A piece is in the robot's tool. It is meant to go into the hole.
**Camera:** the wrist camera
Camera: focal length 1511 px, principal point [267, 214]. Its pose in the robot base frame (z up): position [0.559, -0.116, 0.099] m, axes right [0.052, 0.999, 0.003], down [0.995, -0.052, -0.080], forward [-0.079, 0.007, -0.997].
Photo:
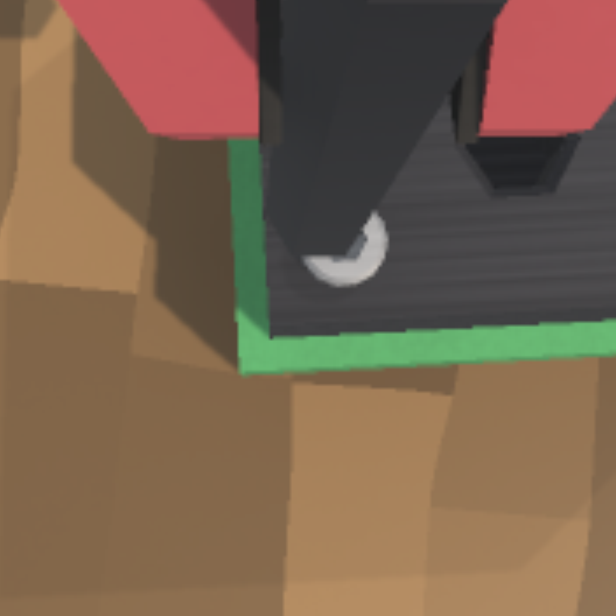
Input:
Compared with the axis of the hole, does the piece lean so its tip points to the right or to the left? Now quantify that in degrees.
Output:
left, 1°
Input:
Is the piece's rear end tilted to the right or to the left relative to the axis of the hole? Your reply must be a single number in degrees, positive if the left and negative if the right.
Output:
-1
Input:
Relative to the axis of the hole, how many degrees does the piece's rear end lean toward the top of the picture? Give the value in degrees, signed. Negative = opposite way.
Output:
-1
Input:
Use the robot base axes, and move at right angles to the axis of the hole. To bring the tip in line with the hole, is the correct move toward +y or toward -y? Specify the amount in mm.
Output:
+y, 15 mm
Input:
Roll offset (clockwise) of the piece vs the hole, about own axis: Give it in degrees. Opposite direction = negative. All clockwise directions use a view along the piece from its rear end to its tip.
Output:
3
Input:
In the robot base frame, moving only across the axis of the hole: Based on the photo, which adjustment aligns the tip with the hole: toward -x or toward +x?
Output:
-x
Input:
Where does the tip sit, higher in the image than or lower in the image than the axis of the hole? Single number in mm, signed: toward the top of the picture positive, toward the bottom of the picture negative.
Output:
-7
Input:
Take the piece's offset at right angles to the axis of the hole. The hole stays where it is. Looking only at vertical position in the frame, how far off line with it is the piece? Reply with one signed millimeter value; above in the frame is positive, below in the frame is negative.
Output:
-7 mm
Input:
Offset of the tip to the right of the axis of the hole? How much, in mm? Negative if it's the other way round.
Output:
-15
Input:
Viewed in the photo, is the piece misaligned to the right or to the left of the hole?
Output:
Left
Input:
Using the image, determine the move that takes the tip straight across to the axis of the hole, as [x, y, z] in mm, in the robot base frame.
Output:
[-6.2, 15.2, -0.4]
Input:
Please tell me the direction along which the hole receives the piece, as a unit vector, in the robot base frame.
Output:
[0.07, 0.00, -1.00]
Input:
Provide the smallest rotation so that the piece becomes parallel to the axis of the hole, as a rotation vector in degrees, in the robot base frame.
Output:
[1, -1, 0]
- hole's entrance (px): [517, 141]
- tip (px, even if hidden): [317, 212]
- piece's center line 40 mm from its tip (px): [366, 76]
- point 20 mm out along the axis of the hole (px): [572, 74]
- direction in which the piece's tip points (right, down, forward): [-0.01, 0.13, 0.99]
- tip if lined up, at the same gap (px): [545, 106]
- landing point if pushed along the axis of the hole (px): [312, 237]
